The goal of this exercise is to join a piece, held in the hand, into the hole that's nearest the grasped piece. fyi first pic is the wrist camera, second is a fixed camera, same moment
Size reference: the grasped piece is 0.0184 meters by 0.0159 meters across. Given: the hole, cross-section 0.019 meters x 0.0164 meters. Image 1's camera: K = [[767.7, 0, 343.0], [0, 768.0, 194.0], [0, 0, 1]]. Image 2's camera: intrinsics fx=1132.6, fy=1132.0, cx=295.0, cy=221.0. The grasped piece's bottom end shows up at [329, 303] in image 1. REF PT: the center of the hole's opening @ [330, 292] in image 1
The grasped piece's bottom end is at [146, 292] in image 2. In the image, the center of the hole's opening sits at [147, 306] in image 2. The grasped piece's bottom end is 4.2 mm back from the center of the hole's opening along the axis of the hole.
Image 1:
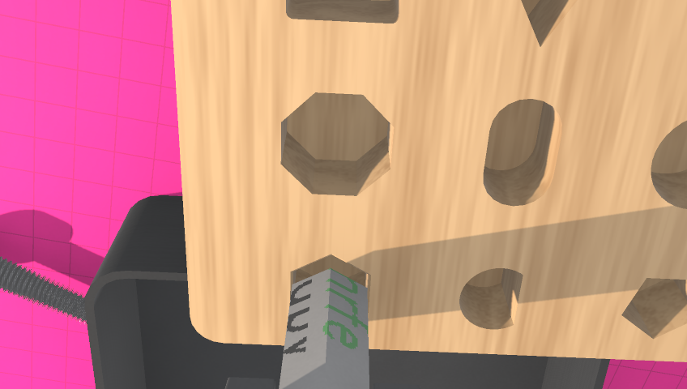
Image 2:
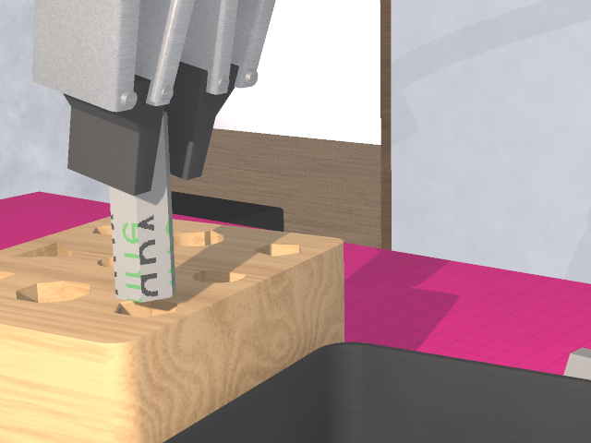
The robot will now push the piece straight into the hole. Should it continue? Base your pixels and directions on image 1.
Yes. It's lined up and straight, so slide it straight in.
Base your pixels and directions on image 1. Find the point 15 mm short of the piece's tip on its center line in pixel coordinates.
[326, 349]
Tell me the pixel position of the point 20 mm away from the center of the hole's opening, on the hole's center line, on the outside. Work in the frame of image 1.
[327, 352]
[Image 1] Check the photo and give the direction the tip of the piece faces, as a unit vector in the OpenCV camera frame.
[0.01, -0.47, 0.88]
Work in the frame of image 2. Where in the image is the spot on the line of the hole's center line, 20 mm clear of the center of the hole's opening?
[143, 238]
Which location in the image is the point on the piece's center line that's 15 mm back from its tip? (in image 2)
[143, 241]
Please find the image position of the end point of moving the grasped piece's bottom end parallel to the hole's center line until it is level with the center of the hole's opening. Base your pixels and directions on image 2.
[147, 307]
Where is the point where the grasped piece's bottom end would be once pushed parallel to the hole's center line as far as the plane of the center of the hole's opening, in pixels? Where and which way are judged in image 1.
[329, 292]
